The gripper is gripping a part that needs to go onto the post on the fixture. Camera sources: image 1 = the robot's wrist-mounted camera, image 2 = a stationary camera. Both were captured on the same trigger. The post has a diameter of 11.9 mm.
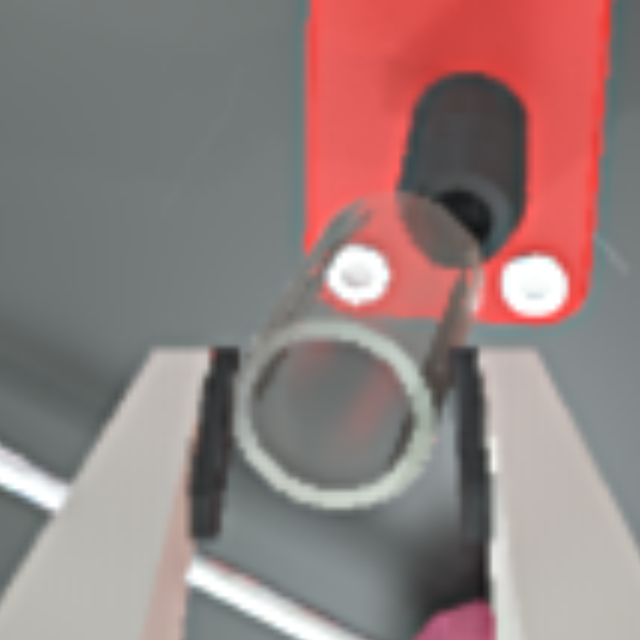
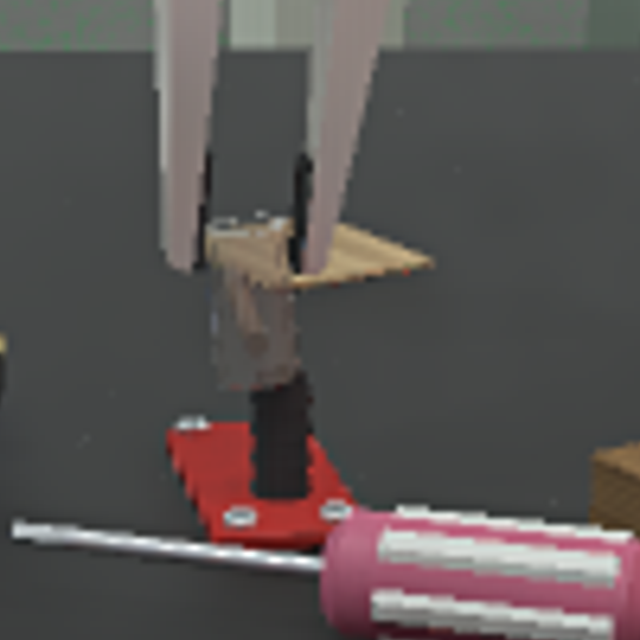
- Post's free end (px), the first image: (458, 221)
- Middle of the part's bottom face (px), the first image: (397, 272)
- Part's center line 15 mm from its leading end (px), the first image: (365, 341)
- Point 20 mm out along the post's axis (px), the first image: (446, 325)
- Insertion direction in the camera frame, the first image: [0.09, -0.37, 0.92]
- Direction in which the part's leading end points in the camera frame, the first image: [0.18, -0.32, 0.93]
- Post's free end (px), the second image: (281, 373)
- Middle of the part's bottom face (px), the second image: (259, 378)
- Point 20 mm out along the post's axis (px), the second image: (282, 268)
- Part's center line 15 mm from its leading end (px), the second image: (251, 298)
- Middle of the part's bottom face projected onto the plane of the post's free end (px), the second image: (259, 383)
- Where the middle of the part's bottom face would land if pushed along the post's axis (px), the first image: (398, 268)
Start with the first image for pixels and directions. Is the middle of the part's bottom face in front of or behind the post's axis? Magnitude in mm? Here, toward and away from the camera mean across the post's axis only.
5.3 mm behind
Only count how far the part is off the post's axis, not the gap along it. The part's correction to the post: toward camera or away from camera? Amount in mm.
Toward camera, 5.3 mm.
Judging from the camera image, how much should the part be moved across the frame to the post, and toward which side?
4.5 mm toward the right
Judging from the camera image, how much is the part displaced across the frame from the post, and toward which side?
4.5 mm toward the left
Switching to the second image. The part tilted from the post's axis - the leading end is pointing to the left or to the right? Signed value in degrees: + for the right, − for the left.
+6
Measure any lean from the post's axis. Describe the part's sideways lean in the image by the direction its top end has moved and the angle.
Left, 6°
